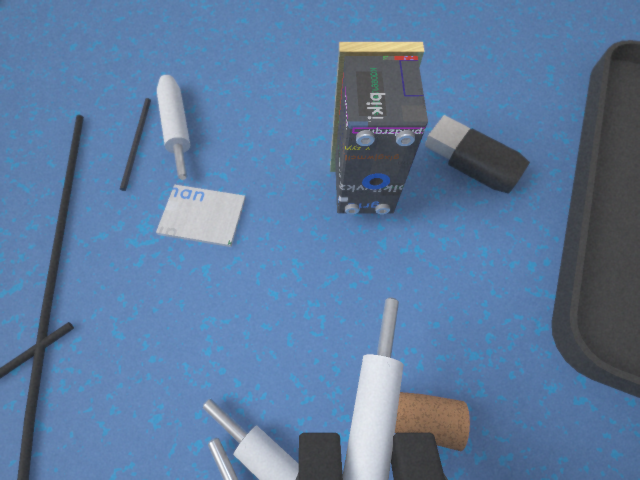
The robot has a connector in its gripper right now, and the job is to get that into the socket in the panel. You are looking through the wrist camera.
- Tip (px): (392, 299)
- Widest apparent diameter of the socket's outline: 14 px
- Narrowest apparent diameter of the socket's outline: 8 px
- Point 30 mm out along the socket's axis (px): (382, 260)
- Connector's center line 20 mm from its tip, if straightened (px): (398, 370)
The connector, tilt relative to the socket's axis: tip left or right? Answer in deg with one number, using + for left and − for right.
-13
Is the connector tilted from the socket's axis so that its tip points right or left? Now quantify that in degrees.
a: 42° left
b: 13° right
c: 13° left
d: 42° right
b
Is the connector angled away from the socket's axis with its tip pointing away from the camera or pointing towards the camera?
Away
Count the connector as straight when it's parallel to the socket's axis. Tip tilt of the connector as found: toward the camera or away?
As found, the tip is tilted 3° away from the camera.
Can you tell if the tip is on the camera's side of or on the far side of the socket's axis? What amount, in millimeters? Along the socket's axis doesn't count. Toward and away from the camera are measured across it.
4.4 mm to the camera's side
